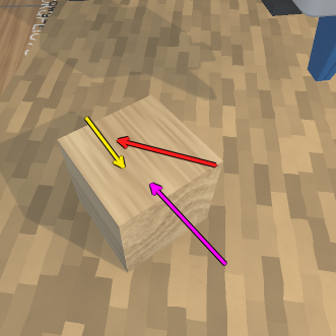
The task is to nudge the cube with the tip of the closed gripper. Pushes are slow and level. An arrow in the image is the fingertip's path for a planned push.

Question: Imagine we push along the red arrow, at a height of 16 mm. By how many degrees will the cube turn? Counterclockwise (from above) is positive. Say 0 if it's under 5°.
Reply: 30

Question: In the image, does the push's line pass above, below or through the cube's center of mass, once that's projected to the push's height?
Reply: Above it

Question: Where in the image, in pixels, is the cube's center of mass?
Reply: (140, 182)

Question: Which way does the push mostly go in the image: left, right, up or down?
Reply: left

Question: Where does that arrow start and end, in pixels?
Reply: From (215, 165) to (118, 140)
